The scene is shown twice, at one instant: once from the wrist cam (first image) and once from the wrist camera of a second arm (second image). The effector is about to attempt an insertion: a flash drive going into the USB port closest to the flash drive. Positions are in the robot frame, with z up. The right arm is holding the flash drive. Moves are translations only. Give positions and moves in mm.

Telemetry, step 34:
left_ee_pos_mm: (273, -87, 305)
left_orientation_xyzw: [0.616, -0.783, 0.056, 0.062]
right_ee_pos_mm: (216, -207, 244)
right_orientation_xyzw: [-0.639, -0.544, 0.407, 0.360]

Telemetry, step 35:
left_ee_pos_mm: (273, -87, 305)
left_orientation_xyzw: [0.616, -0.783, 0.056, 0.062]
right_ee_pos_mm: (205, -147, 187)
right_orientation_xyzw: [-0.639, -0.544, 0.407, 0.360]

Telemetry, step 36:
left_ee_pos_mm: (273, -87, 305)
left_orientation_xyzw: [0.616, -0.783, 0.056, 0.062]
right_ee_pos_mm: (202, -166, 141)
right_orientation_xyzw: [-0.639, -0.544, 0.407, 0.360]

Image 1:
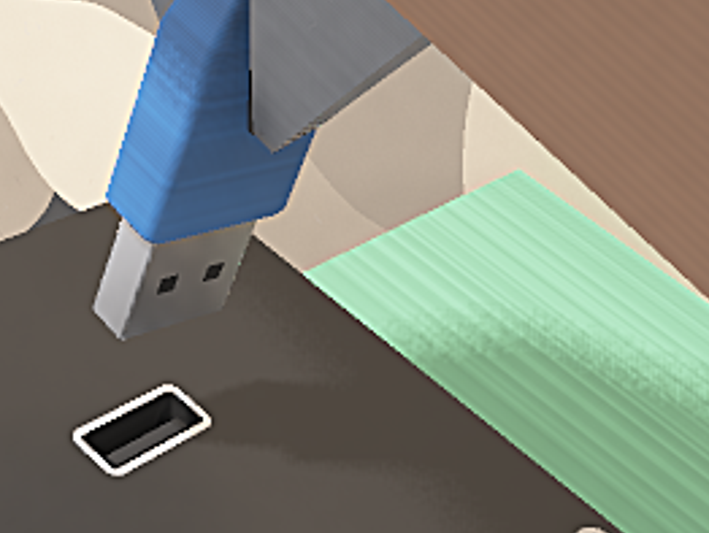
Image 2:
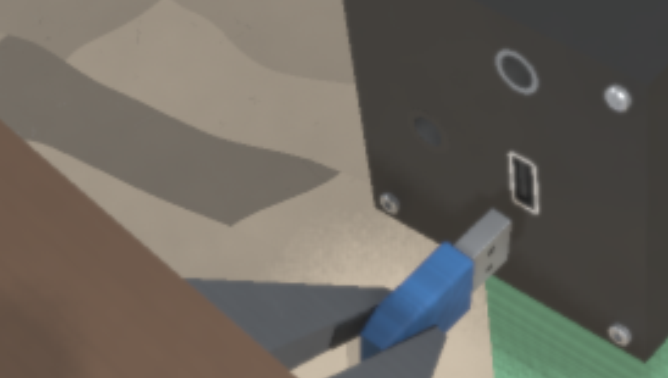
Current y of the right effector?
-166 mm
